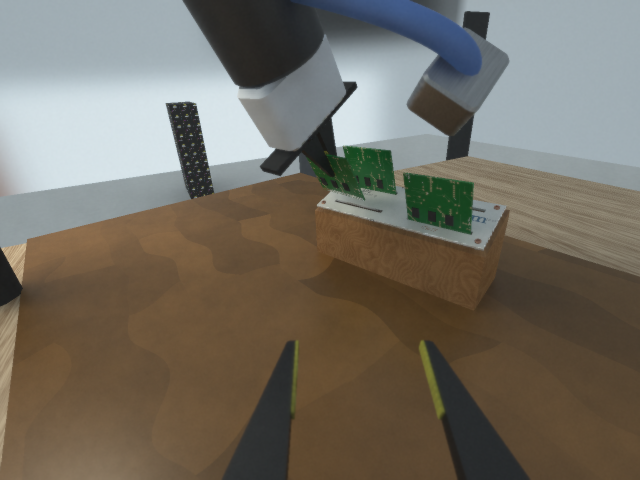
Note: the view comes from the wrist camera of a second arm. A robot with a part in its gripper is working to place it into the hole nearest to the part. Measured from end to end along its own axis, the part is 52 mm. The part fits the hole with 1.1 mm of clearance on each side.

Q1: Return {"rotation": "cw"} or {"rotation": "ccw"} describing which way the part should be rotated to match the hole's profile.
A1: {"rotation": "ccw"}
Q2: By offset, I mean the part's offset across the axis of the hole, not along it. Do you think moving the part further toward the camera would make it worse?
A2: No
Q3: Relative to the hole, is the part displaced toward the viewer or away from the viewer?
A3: Away from the viewer
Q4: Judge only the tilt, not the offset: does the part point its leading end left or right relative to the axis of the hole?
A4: right
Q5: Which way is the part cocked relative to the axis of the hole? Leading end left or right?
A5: right
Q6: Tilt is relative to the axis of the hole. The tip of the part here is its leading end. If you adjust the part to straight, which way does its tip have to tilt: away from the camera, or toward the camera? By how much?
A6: Toward the camera, 9 degrees
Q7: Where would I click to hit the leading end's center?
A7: (343, 194)
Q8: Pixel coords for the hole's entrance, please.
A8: (357, 205)
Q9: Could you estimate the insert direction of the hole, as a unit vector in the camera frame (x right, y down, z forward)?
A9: [0.25, 0.73, 0.63]
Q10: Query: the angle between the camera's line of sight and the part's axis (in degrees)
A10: 48°
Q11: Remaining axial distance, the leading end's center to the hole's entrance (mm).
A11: 8.3 mm
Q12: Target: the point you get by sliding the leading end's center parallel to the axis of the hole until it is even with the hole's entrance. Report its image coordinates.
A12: (345, 201)
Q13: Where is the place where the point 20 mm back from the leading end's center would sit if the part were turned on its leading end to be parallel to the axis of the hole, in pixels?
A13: (339, 177)
